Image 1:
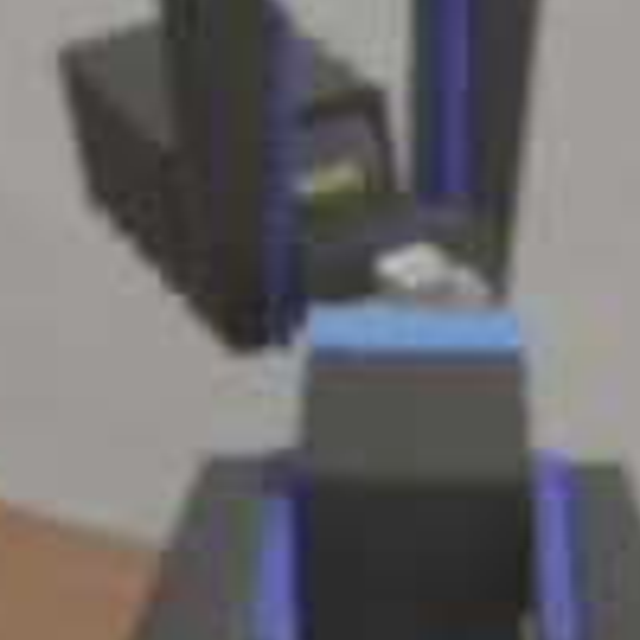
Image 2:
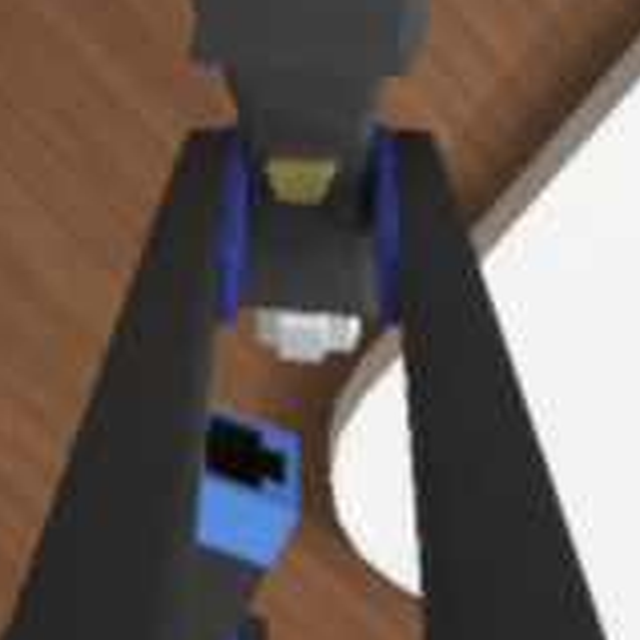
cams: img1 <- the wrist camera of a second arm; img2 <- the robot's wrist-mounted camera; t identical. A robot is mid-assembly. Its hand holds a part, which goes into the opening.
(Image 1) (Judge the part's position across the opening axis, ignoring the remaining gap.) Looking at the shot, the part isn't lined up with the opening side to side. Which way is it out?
Right
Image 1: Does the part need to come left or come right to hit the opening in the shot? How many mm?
Left, 1.5 mm
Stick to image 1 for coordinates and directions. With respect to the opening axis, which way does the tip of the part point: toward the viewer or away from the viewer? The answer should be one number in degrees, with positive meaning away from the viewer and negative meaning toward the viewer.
1
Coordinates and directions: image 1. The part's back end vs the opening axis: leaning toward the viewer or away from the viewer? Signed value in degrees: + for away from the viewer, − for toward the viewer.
-1
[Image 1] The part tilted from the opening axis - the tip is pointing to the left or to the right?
Right
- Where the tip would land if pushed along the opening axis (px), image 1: (440, 417)
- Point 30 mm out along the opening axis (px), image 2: (374, 169)
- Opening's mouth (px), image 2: (234, 450)
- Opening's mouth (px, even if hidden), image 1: (414, 406)
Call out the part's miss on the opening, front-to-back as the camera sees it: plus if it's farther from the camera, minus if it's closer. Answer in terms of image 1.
+0.7 mm
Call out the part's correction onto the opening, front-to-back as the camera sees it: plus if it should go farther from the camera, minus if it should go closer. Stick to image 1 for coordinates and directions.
-0.7 mm
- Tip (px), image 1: (439, 337)
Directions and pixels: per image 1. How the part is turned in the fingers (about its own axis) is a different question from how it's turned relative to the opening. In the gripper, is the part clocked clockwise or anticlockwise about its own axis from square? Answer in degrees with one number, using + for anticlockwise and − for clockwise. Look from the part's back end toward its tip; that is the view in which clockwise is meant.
-10
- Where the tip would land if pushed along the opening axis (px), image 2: (250, 452)
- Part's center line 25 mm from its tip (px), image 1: (299, 213)
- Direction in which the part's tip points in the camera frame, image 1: [0.34, 0.42, -0.84]
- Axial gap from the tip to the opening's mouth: 13.0 mm
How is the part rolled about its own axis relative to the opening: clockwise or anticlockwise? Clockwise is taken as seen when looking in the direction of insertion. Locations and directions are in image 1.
Clockwise
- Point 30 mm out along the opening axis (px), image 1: (417, 237)
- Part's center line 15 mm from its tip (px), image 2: (310, 180)
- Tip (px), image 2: (308, 337)
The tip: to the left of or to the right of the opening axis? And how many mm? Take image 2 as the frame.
1.3 mm right
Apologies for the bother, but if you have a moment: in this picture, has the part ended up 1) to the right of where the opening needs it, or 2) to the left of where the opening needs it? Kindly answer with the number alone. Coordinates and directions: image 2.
1
